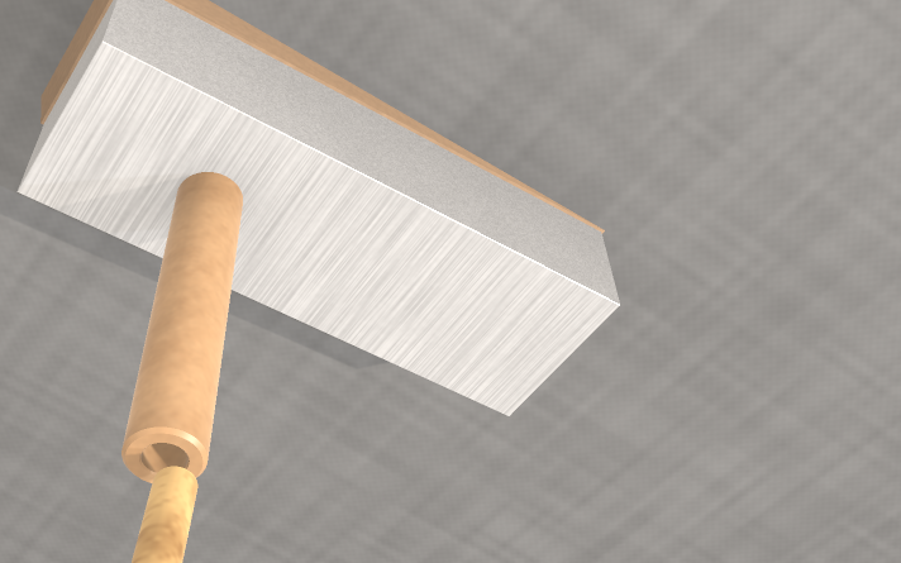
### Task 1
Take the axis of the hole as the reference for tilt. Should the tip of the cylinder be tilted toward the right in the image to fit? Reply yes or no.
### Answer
no
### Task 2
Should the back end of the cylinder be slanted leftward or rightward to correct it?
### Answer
It should be slanted rightward.
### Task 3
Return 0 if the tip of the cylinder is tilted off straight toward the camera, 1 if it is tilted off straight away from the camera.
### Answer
1
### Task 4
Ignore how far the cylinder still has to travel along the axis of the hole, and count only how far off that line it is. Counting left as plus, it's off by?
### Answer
-1.3 mm
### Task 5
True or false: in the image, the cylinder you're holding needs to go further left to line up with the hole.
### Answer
True
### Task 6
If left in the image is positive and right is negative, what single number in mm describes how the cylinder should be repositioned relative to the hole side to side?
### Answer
+1.3 mm
